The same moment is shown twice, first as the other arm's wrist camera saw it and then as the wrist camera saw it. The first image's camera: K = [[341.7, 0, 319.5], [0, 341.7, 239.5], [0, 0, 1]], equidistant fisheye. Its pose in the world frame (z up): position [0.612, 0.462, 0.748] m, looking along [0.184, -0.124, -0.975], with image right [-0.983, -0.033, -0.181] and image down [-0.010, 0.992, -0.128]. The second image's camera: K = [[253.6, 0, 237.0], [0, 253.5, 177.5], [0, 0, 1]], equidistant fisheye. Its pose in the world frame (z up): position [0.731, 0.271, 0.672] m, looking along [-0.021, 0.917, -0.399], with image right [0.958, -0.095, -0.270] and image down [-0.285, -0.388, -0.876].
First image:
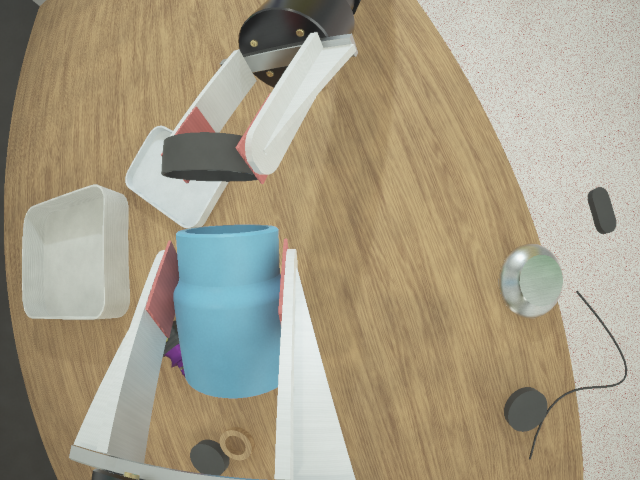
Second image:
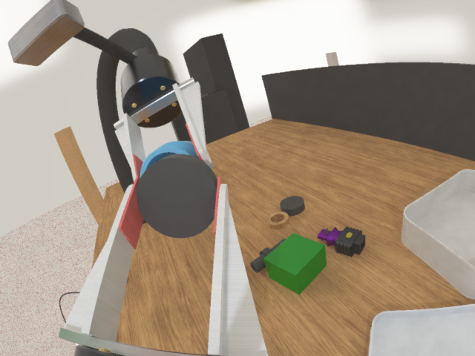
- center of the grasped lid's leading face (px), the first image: (212, 176)
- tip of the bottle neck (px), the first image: (227, 229)
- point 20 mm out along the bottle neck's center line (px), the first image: (225, 183)
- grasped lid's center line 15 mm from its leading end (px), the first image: (213, 145)
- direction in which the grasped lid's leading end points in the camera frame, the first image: [-0.04, 1.00, 0.06]
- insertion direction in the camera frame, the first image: [0.01, 0.99, 0.13]
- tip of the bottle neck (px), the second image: (168, 177)
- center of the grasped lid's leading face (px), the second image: (181, 192)
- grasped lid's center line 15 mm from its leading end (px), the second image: (176, 199)
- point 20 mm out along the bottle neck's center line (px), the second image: (161, 182)
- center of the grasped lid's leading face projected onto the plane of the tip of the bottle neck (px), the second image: (187, 185)
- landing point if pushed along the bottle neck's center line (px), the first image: (213, 227)

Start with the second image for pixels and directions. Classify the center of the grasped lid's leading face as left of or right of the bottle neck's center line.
right

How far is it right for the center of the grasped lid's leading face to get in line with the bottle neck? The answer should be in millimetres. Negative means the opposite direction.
-14.0

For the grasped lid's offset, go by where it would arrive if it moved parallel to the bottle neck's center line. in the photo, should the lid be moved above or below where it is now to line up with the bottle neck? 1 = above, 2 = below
1

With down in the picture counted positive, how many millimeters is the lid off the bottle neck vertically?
5.6 mm

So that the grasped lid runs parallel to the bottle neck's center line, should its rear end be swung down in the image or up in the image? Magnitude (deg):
up, 5 deg

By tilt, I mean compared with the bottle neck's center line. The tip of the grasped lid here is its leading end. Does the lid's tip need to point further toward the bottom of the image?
Yes

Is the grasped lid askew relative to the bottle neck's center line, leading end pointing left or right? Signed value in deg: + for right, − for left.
1

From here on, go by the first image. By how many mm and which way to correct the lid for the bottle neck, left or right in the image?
6.2 mm right

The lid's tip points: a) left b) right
a

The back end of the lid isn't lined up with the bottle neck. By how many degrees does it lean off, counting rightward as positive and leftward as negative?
+4°
